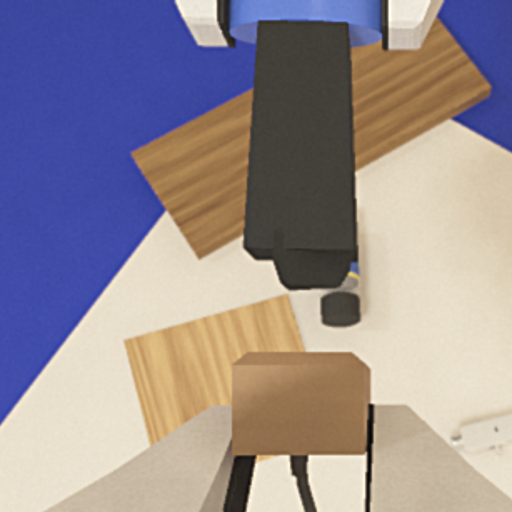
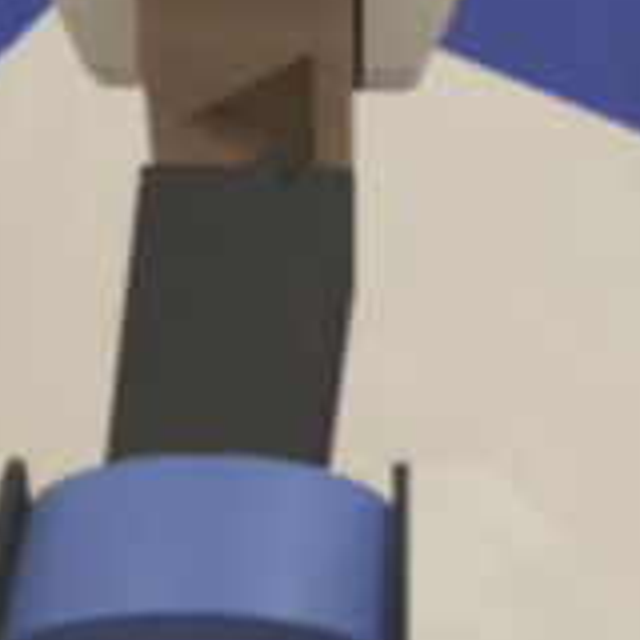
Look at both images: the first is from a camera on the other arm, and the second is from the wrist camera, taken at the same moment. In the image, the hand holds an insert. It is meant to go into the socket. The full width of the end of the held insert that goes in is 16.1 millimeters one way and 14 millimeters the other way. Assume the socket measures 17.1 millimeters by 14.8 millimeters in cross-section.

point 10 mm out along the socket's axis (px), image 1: [298, 304]
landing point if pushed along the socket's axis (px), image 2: [261, 127]
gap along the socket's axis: 13.4 mm
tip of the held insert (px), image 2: [255, 192]
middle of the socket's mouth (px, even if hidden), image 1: [298, 355]
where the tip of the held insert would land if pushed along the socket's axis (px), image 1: [303, 355]
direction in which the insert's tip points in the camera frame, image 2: [-0.02, -0.66, 0.75]
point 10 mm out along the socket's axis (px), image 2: [265, 169]
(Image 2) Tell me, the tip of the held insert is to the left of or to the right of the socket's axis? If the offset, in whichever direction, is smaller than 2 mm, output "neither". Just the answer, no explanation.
neither
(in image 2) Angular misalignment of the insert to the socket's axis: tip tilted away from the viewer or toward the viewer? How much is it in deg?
toward, 1°
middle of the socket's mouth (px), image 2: [269, 121]
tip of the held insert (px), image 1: [302, 287]
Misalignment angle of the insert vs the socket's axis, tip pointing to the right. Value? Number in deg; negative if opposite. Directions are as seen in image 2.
+1
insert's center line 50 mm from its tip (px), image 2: [213, 518]
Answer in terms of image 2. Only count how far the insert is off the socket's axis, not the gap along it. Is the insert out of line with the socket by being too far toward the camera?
No
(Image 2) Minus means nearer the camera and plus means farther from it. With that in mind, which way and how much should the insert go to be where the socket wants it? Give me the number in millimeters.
-0.8 mm
